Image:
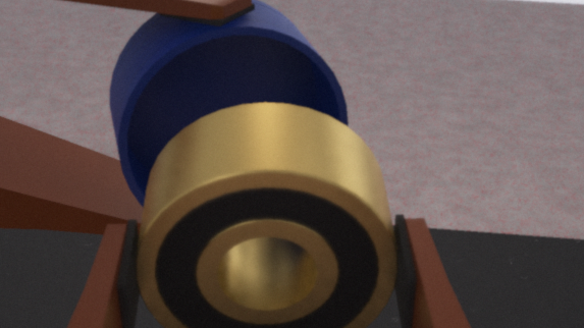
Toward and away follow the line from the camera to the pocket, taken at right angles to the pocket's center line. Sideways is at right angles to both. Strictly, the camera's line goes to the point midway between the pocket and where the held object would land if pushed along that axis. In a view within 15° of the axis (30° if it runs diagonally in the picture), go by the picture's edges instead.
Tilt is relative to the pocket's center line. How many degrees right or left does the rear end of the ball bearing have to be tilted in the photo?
16° right.
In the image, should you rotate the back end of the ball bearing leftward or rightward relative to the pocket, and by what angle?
Rightward, 16°
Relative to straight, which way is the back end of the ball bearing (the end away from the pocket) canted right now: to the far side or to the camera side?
Far side
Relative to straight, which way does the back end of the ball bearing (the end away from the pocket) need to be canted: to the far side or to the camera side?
Camera side
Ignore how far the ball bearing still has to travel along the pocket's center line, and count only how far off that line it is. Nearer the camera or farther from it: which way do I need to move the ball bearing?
Nearer the camera.
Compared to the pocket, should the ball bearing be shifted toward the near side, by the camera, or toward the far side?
Toward the near side, 2.4 mm.
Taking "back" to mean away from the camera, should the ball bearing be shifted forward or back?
forward
